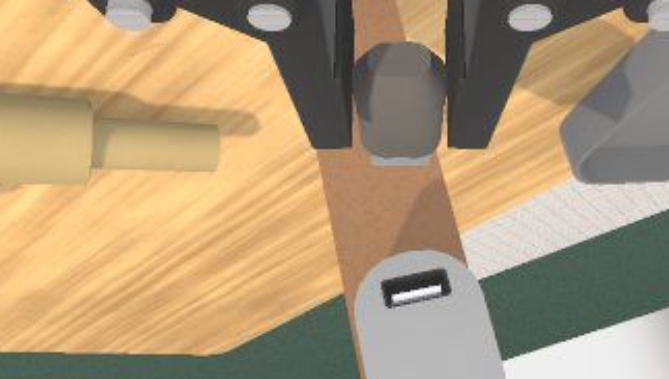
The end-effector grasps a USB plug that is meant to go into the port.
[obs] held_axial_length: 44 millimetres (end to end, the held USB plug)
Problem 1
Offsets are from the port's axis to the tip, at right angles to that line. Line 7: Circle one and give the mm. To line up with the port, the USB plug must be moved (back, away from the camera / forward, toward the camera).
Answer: Forward, toward the camera, 28 mm

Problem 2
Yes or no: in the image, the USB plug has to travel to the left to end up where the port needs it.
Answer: No

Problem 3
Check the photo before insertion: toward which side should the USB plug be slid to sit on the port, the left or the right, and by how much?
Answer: The right, 4 mm

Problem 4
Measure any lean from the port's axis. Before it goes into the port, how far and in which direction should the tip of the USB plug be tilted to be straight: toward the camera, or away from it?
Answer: 7° toward the camera

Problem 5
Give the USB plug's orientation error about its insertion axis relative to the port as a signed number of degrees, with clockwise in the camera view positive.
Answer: 13°
